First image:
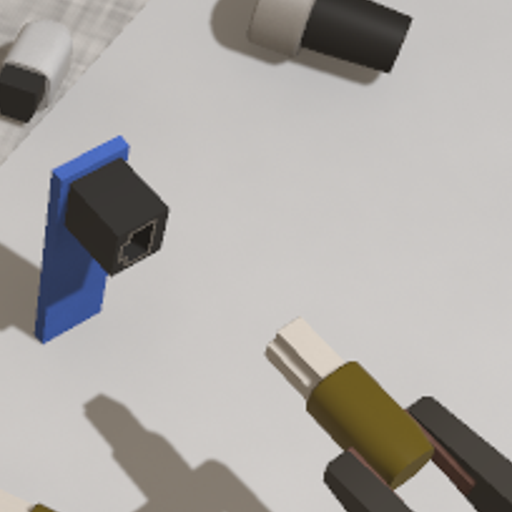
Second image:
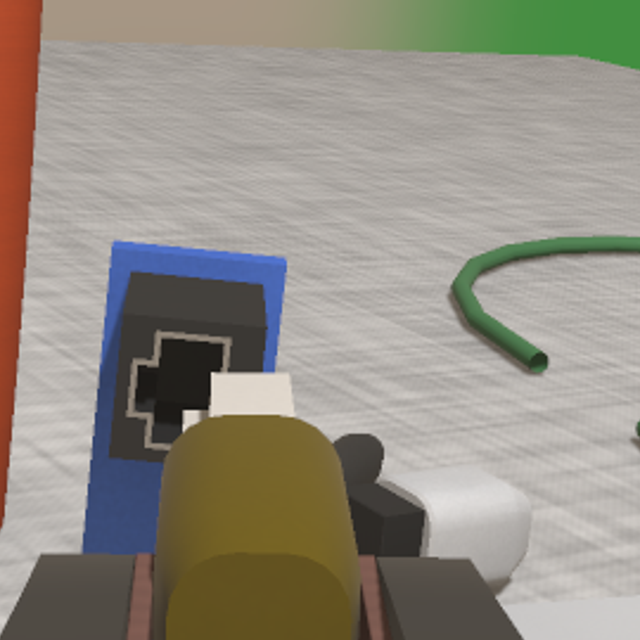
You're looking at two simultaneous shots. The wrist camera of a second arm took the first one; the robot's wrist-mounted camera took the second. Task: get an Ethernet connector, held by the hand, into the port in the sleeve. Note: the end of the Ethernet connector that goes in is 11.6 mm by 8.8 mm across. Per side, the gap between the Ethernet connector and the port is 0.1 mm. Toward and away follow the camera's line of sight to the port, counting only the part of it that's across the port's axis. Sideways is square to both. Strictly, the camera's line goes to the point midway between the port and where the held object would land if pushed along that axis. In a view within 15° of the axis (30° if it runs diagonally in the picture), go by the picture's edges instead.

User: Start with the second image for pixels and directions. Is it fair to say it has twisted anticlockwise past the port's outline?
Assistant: Yes
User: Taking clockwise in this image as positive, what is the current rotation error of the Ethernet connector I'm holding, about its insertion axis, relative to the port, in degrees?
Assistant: -5°
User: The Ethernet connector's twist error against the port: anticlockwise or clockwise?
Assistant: The twist error is anticlockwise.
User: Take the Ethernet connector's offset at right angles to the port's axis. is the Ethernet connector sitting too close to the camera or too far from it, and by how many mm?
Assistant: too close to the camera, 9.6 mm
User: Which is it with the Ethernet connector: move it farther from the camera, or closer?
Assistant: Move it farther from the camera, 9.6 mm.
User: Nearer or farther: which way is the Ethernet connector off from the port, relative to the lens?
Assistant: Nearer
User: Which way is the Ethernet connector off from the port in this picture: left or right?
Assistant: right
